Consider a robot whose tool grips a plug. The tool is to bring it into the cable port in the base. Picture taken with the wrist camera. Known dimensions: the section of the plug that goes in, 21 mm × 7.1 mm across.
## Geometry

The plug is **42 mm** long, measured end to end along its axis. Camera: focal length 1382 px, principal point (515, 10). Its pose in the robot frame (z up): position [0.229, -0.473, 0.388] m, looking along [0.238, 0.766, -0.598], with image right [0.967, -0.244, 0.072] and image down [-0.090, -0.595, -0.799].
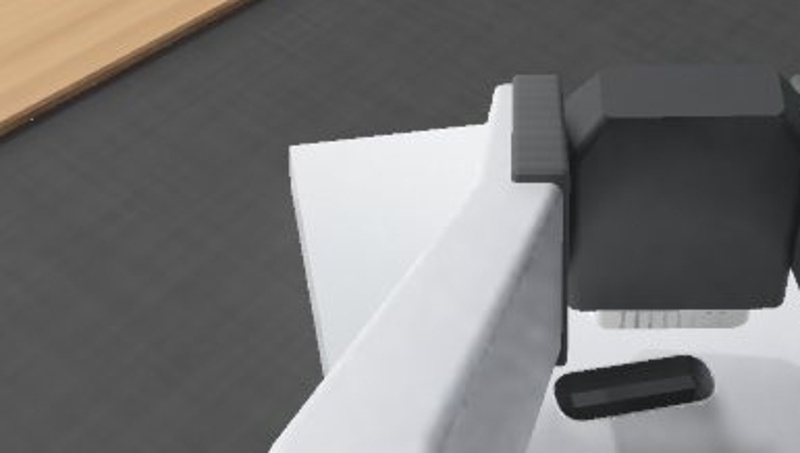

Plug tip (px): (668, 306)
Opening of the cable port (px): (634, 387)
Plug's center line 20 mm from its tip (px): (678, 213)
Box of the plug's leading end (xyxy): [588, 282, 749, 330]
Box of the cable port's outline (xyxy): [548, 351, 721, 424]
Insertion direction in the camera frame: [-0.07, 0.80, 0.60]
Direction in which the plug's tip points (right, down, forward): [0.02, 0.71, 0.70]
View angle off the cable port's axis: 39°
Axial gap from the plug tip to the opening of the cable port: 9.5 mm
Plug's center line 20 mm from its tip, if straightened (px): (691, 196)
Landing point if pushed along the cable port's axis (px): (659, 353)
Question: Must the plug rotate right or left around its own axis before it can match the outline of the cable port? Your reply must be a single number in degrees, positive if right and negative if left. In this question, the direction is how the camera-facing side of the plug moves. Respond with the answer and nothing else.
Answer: 14
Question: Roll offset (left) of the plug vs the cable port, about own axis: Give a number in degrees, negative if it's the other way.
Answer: 14
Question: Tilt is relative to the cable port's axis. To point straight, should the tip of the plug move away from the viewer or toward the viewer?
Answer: toward
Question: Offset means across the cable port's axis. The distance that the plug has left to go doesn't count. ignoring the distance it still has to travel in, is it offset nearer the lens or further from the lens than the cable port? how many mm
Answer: further from the lens, 6.5 mm
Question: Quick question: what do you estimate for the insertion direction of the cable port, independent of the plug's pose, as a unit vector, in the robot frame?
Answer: [0.00, 0.00, -1.00]
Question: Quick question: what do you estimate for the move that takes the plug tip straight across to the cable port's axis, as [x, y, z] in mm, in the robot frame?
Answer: [-5.0, -4.7, 0.0]
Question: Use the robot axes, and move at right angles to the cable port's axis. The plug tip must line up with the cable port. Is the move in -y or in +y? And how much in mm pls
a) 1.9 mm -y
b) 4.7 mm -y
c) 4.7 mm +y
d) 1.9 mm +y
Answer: b
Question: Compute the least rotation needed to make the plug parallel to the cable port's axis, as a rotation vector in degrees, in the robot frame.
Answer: [-6, 7, 0]
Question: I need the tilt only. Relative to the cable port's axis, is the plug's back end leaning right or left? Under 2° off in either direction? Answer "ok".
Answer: Left
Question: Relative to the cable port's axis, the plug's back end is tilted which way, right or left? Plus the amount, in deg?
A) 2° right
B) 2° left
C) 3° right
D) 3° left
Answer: D
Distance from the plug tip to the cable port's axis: 6.9 mm
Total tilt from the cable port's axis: 9°
